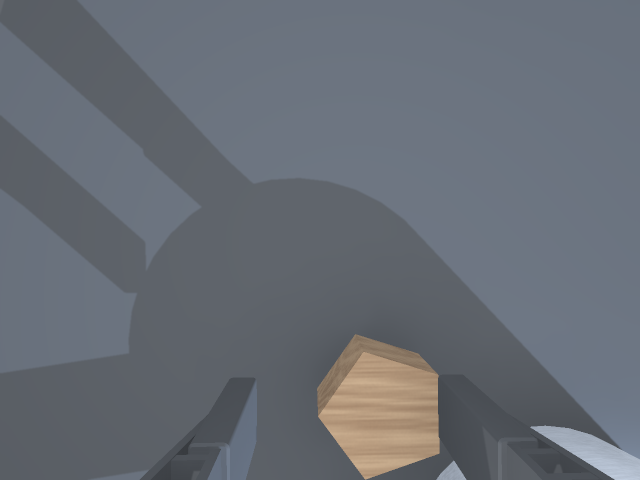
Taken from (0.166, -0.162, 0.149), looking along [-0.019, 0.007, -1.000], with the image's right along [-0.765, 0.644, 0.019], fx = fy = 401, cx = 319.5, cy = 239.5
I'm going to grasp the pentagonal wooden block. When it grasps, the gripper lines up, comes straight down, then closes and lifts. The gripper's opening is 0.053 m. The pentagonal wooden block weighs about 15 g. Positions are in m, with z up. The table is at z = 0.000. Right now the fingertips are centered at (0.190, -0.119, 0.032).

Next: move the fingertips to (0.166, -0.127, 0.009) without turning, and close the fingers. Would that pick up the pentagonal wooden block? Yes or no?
No

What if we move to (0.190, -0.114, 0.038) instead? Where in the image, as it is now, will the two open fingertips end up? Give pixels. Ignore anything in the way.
(264, 430) and (454, 427)
